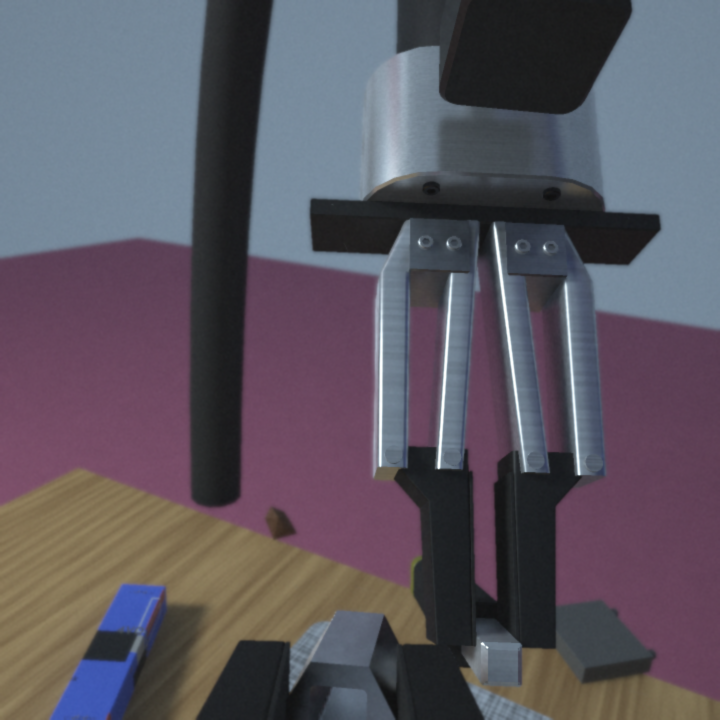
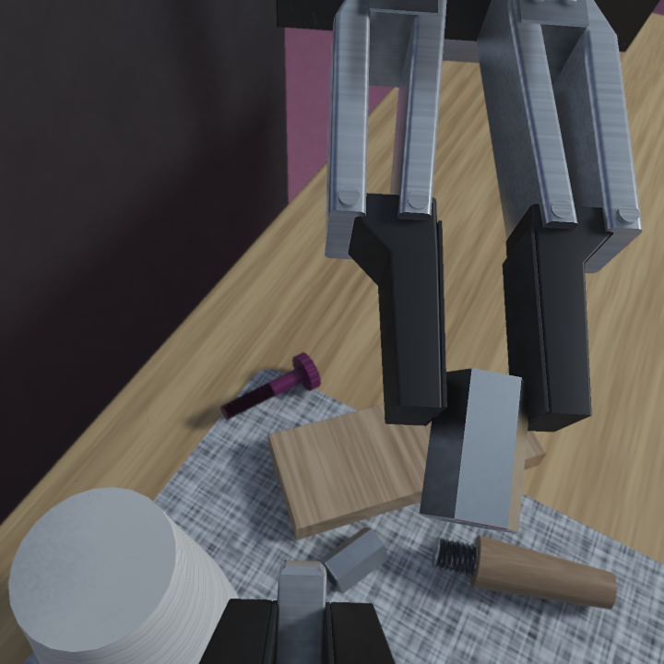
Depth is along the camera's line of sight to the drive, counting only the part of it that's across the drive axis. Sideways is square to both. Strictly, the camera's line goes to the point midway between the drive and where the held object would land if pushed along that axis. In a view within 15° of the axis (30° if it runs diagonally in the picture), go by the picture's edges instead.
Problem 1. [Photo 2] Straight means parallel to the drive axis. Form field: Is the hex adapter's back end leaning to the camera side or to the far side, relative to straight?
The back end leans 7° to the far side.

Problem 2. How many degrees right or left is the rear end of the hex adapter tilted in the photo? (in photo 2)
8° right.

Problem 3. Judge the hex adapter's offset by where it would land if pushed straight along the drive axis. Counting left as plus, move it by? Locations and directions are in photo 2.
33.4 mm

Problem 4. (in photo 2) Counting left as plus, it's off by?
-33.4 mm

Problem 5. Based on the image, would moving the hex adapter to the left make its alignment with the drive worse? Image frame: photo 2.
No
